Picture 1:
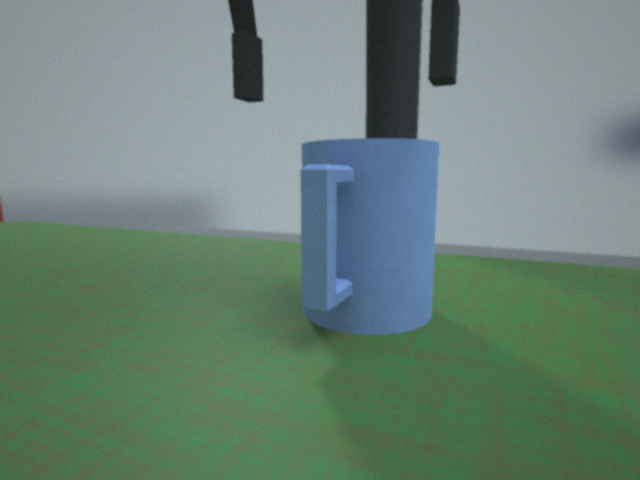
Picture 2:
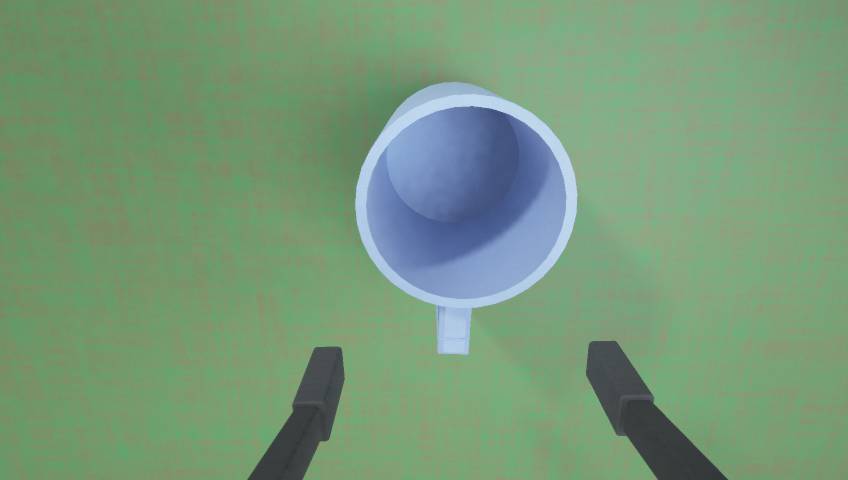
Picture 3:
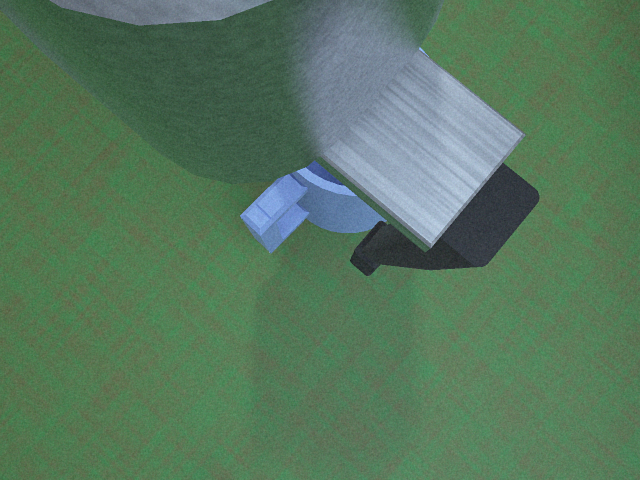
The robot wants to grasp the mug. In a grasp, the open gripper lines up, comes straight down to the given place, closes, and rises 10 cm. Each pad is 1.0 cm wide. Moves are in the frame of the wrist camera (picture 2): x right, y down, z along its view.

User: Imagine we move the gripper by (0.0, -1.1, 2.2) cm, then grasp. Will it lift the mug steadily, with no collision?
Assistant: No

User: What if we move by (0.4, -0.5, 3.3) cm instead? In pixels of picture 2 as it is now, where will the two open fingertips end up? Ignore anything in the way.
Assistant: (367, 329) and (568, 325)

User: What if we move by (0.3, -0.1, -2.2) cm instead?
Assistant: (341, 380) and (623, 375)
